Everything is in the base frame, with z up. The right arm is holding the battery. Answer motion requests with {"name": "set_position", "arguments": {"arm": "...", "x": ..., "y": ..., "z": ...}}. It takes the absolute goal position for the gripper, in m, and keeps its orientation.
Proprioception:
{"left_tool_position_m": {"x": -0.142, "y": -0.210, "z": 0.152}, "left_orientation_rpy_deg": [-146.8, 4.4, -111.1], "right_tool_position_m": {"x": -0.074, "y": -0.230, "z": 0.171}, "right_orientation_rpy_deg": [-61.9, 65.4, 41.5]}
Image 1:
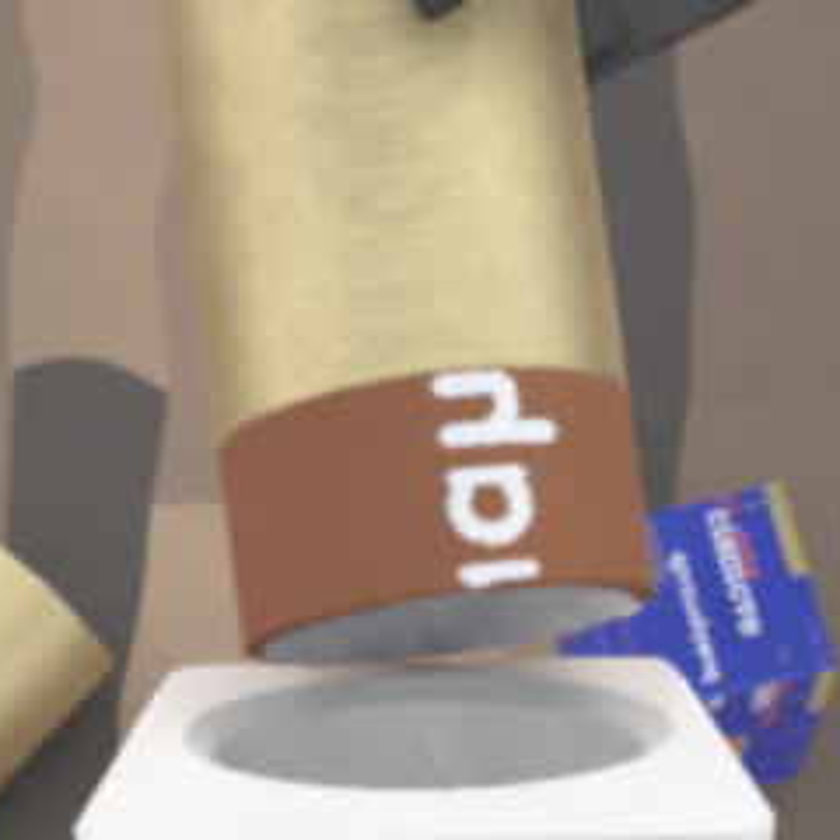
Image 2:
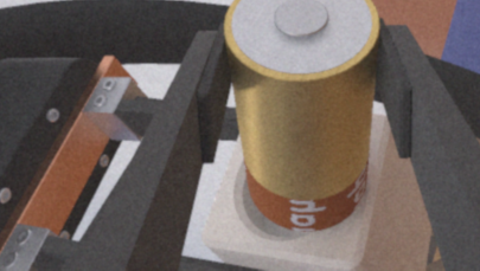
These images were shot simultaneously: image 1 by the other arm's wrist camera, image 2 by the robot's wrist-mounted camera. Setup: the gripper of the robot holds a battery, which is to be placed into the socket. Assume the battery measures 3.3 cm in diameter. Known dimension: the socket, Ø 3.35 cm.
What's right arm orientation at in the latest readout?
[-61.9, 65.4, 41.5]
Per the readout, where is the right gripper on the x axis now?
-0.074
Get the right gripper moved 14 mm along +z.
{"name": "set_position", "arguments": {"arm": "right", "x": -0.074, "y": -0.230, "z": 0.185}}
